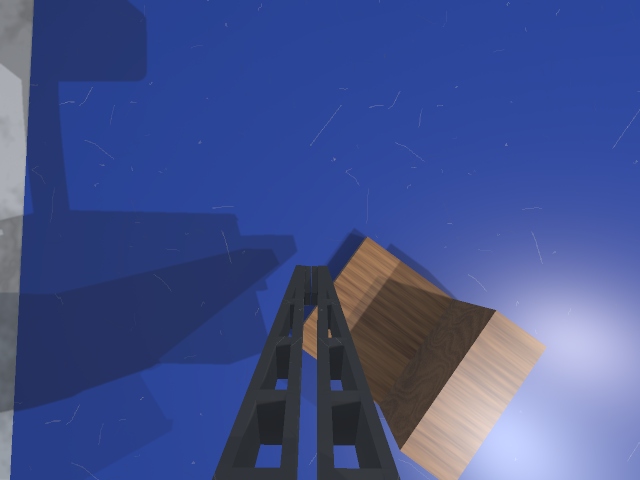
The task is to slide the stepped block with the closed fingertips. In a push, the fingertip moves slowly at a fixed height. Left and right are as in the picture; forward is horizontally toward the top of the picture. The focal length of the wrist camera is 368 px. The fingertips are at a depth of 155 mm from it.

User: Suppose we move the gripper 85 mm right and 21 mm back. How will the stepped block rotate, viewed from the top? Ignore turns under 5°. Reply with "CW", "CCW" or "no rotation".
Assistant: CW

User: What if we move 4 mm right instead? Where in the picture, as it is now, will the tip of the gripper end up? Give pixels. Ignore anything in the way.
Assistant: (322, 272)

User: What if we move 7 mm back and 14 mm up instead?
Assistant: (311, 291)

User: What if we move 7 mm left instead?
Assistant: (293, 272)
